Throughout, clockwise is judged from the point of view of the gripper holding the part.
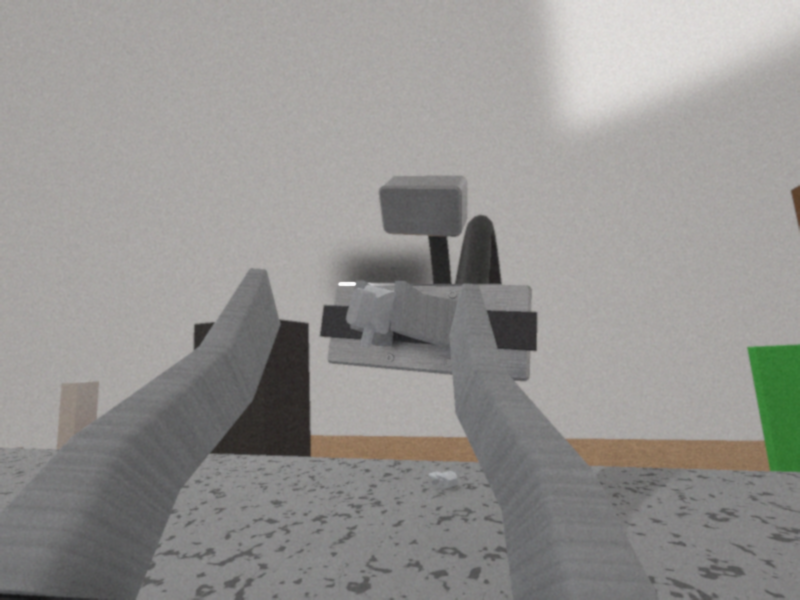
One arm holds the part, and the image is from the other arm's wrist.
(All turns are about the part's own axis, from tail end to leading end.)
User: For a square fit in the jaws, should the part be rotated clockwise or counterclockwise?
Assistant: clockwise

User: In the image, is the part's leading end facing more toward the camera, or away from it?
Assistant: toward
